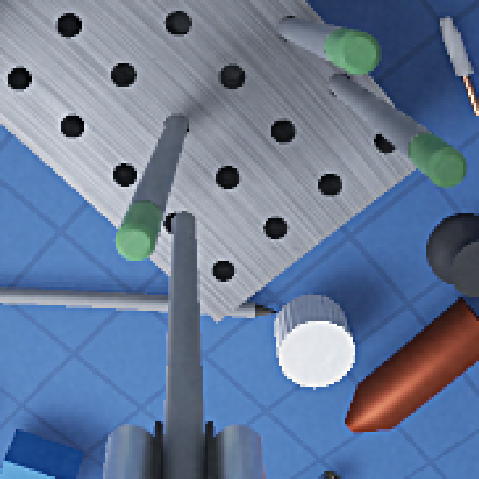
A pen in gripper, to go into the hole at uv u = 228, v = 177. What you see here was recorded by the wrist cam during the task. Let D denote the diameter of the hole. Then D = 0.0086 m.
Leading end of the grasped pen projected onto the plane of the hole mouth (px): (186, 199)
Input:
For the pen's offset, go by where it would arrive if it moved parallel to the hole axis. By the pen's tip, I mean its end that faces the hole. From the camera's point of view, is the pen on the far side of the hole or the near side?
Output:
The far side
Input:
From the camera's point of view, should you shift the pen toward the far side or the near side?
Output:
The near side
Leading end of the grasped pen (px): (184, 210)
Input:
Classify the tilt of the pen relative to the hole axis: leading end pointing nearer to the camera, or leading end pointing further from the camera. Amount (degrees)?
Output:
Nearer, 2 deg
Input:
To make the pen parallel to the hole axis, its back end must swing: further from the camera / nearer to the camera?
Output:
Nearer
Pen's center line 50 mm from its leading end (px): (184, 276)
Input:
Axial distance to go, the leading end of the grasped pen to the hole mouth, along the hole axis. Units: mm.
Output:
Hard to tell at this size: roughly 1 to 24 mm. A closer look would help.
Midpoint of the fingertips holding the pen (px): (184, 444)
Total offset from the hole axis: 16.5 mm
